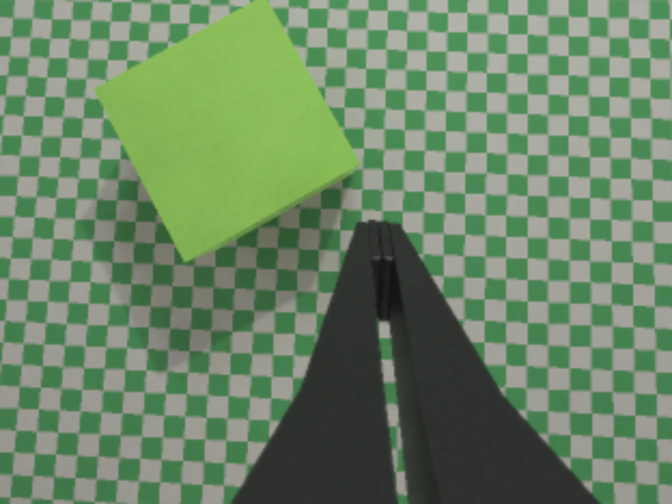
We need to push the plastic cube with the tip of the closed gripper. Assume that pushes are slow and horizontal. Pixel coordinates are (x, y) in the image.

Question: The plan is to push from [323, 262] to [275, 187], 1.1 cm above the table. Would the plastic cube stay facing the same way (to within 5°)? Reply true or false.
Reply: true

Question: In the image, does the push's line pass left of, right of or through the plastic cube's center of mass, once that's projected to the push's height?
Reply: Through it

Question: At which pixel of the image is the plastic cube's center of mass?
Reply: [239, 136]

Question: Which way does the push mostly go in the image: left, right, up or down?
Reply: up
